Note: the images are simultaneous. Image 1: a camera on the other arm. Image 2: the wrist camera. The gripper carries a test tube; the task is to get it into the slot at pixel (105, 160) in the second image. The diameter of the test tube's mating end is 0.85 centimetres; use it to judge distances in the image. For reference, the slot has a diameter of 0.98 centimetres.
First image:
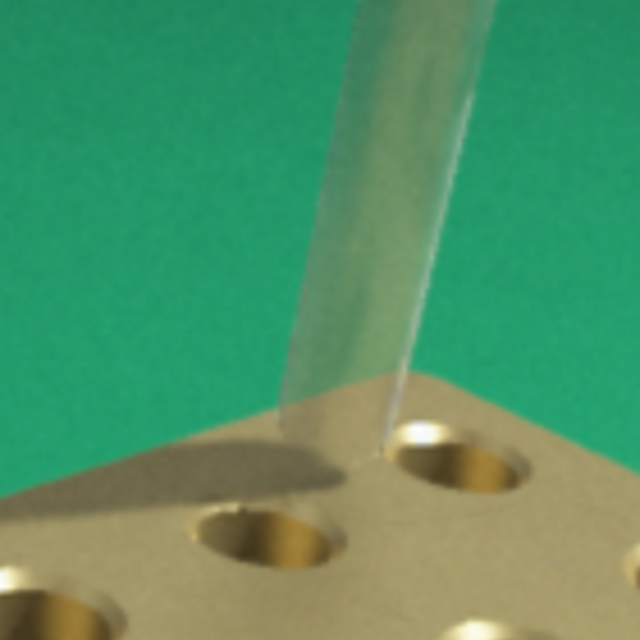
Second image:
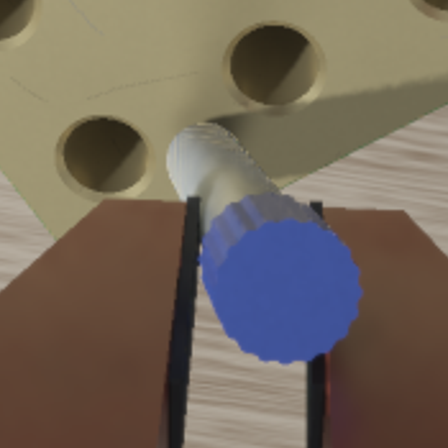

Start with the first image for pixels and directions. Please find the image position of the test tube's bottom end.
(332, 430)
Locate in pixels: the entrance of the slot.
(458, 458)
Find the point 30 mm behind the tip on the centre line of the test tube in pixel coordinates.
(399, 126)
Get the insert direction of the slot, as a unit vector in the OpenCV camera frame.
[-0.16, 0.93, 0.34]
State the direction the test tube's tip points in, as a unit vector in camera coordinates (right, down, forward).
[-0.13, 0.72, 0.68]
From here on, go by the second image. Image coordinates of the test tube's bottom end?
(204, 159)
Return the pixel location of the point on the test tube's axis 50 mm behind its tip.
(254, 240)
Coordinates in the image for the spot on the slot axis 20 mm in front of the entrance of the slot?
(87, 254)
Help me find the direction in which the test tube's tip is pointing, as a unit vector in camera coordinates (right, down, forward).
[-0.12, -0.23, 0.97]
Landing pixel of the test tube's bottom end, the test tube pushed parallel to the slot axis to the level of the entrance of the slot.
(205, 146)
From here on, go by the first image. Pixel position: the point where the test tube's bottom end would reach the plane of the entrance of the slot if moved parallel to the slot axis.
(325, 468)
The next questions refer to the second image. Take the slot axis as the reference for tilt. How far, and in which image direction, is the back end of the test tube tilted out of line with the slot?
4° to the right
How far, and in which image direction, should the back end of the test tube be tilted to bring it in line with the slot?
4° to the left
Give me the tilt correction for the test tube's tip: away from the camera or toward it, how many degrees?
Toward the camera, 23°
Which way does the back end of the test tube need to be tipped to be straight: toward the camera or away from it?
The back end needs to be tipped away from the camera.
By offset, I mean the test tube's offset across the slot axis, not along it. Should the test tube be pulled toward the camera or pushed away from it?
pushed
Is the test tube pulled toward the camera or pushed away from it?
pulled
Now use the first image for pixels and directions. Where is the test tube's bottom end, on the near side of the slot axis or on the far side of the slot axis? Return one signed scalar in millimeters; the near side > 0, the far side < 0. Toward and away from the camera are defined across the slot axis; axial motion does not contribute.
+7
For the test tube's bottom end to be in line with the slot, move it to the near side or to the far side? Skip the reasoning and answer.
far side
